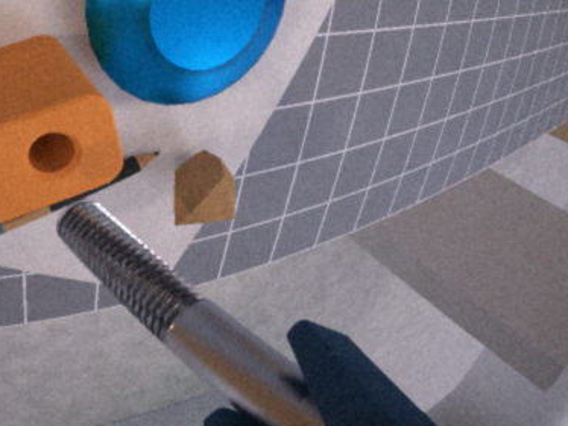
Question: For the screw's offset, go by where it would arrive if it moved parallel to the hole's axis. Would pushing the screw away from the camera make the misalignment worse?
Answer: Yes
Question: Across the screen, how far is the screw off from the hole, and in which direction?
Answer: 2.4 mm to the left
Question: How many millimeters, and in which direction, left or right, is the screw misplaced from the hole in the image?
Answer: 2.4 mm, left
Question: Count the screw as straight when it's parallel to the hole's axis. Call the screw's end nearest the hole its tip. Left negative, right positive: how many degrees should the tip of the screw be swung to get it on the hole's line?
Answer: 12°
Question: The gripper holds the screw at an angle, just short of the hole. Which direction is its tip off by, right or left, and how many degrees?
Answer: Left, 12 degrees
